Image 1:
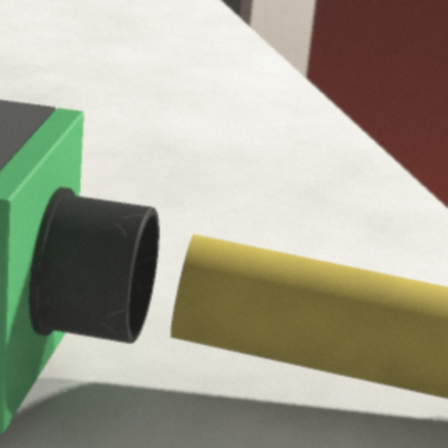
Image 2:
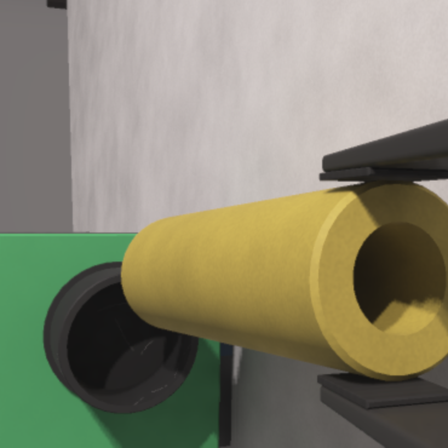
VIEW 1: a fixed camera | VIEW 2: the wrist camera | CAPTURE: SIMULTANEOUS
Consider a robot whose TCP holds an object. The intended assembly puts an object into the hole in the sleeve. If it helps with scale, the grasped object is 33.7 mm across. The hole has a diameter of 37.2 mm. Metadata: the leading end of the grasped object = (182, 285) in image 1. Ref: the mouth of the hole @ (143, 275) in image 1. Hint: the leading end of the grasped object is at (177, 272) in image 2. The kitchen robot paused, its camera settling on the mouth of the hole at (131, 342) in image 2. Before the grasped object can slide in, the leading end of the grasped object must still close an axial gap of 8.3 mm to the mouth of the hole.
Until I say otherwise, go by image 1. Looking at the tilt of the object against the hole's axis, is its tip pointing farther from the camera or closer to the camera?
closer
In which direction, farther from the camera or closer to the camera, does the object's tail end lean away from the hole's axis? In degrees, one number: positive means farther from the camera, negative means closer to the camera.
+4
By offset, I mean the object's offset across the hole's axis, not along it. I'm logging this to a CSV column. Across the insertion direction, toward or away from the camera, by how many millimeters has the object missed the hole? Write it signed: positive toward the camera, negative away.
-24.0
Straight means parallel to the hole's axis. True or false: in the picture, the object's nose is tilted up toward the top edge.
True
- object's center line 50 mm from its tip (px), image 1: (340, 319)
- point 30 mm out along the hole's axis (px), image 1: (242, 291)
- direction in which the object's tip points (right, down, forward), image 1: [-0.96, -0.21, 0.19]
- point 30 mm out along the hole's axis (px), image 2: (151, 357)
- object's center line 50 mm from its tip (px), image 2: (241, 274)
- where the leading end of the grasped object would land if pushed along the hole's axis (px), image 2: (170, 271)
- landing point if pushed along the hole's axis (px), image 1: (156, 281)
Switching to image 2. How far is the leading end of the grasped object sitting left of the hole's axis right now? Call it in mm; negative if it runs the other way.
-11.7
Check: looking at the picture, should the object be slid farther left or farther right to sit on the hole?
Farther left
